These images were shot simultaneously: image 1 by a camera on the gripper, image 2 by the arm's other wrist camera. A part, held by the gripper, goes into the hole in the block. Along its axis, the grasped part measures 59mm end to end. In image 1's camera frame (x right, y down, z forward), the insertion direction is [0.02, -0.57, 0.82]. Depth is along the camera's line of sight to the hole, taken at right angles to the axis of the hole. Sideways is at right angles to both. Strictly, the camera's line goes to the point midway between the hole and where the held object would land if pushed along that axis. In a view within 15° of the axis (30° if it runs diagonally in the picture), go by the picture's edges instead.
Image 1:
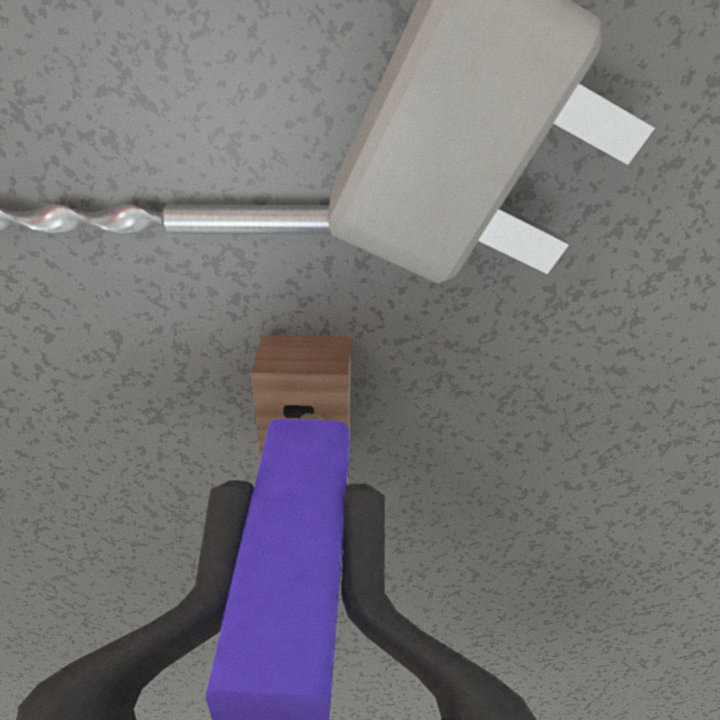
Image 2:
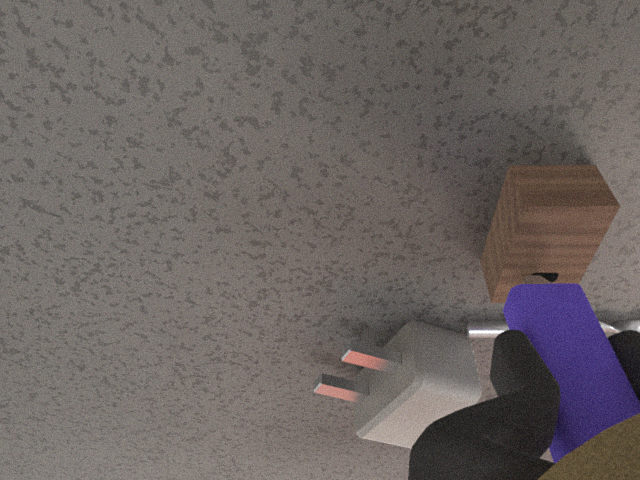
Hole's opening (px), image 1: (298,412)
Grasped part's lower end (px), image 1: (313,417)
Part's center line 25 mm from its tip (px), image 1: (298,511)
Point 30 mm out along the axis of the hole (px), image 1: (280,522)
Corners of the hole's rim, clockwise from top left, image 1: (282,404), (314,405), (314,419), (283,418)
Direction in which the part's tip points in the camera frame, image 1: [0.04, -0.60, 0.80]
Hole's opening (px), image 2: (543,277)
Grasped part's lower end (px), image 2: (532,278)
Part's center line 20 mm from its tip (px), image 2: (560,346)
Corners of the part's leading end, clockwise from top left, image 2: (525,275), (541,275), (539,281), (523,281)
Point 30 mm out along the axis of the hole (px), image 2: (586,389)
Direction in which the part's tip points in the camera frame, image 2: [0.00, -0.68, 0.73]
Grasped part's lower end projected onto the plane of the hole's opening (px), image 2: (531,275)
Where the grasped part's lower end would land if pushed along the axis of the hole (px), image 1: (313,414)
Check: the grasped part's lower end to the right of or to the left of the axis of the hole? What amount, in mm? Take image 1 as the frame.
3 mm right
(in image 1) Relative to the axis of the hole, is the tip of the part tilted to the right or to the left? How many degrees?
1 deg right
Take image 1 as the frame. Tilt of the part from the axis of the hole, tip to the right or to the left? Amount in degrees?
1 deg right
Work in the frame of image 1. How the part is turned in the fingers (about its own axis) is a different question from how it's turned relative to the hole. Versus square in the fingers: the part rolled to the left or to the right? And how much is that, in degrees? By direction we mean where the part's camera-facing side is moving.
0 deg
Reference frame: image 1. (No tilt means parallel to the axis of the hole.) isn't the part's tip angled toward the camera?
yes
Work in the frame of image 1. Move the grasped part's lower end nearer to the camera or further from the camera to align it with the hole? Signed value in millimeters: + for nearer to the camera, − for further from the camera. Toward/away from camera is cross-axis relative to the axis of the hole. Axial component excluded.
0
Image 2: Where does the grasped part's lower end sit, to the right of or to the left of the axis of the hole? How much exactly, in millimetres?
2 mm left
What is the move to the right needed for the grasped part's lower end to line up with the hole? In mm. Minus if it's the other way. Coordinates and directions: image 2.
2
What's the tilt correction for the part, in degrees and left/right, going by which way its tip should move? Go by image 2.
2° right
